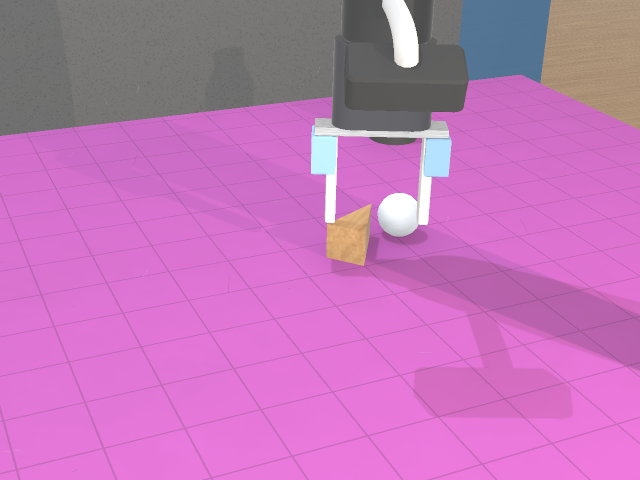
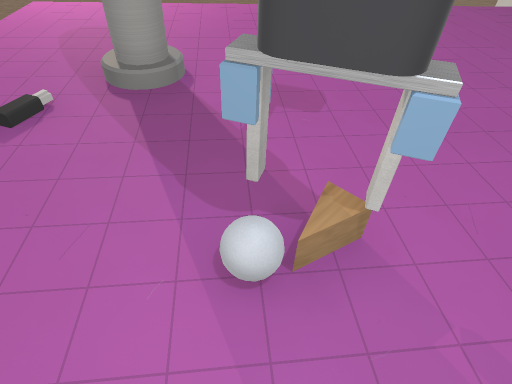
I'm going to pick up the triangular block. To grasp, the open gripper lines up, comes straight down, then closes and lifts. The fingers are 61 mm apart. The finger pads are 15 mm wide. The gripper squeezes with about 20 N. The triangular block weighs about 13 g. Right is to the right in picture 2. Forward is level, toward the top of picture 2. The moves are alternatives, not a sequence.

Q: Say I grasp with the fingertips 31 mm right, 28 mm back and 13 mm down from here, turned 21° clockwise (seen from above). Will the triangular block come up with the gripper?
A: No.

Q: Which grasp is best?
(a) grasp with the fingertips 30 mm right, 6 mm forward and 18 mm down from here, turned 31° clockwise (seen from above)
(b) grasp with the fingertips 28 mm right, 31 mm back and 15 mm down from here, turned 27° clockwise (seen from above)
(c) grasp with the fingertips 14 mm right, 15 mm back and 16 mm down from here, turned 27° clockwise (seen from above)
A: (c)

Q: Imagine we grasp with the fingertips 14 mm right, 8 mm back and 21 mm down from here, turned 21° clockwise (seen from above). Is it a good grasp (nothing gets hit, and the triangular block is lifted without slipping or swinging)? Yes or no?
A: Yes

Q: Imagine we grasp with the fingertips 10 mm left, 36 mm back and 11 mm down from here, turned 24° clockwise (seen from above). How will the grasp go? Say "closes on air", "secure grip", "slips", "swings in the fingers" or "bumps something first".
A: bumps something first

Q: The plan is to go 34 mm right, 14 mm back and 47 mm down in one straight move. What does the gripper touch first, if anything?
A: The triangular block
